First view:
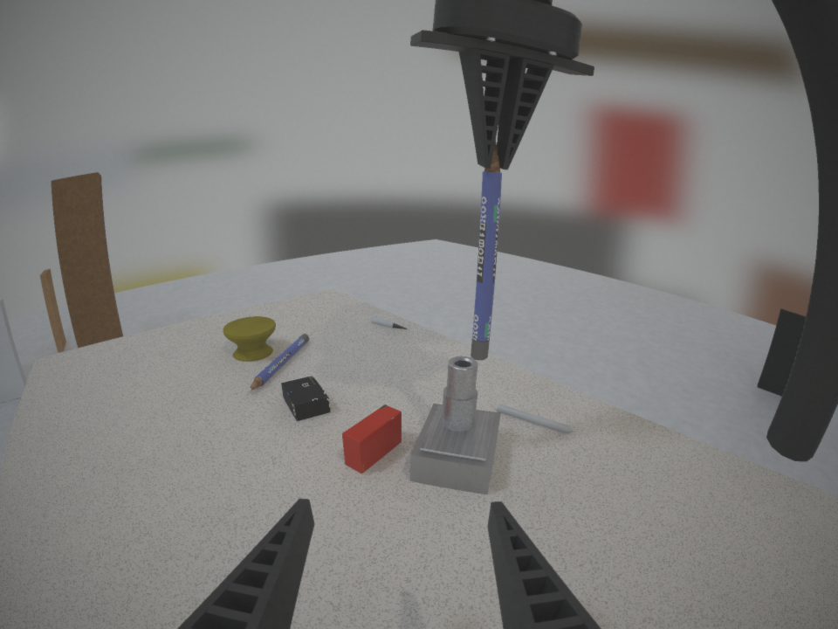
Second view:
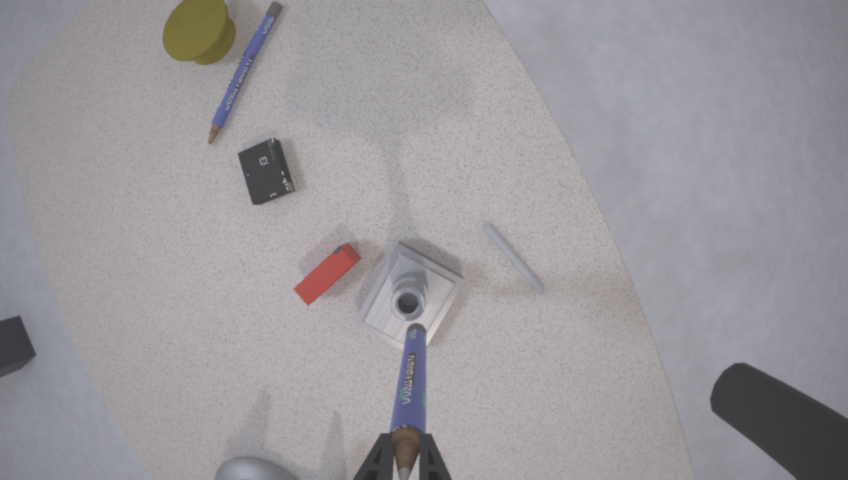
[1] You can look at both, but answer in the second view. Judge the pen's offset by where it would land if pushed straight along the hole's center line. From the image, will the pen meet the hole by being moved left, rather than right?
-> Yes

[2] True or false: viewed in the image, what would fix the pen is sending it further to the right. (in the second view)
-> False

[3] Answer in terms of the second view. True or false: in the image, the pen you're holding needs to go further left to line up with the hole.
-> True

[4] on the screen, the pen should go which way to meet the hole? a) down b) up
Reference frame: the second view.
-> b

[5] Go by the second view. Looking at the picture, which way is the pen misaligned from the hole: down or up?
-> Down

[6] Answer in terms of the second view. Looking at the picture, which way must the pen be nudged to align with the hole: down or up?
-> Up
